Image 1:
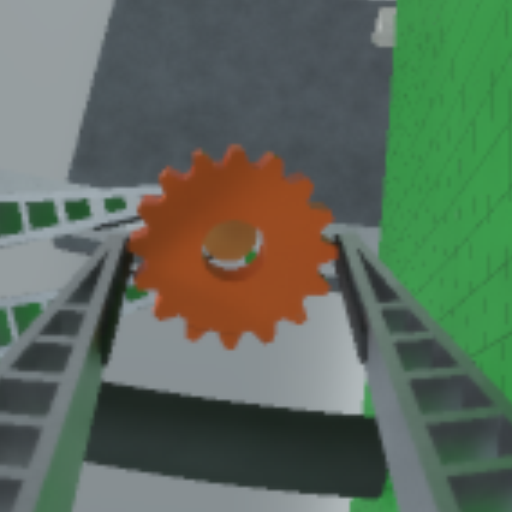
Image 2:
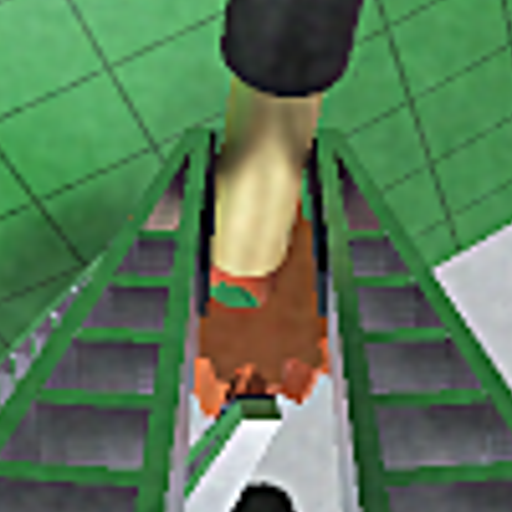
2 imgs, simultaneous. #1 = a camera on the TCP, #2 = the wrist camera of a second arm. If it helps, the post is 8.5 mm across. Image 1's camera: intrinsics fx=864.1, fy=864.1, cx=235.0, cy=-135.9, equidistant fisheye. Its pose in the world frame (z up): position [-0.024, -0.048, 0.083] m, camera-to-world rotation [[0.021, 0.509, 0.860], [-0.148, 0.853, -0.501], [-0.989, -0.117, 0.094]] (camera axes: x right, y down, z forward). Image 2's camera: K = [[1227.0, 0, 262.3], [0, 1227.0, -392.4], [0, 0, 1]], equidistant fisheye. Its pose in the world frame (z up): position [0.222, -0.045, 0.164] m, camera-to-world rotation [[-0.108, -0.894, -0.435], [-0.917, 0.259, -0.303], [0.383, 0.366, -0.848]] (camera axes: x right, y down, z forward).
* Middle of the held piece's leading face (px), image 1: (231, 239)
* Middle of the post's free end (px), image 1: (229, 234)
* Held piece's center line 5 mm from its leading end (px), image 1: (232, 246)
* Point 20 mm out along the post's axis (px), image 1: (234, 252)
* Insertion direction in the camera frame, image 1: [-0.04, 0.31, 0.95]
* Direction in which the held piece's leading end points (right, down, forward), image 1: [-0.05, 0.25, 0.97]
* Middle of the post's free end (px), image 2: (245, 245)
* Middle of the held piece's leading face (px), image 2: (239, 275)
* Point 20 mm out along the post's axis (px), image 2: (227, 334)
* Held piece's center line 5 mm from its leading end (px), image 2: (231, 297)
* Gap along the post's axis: 6.4 mm
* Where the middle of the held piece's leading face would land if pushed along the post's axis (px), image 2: (245, 244)
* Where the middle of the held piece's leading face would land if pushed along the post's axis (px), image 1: (229, 235)
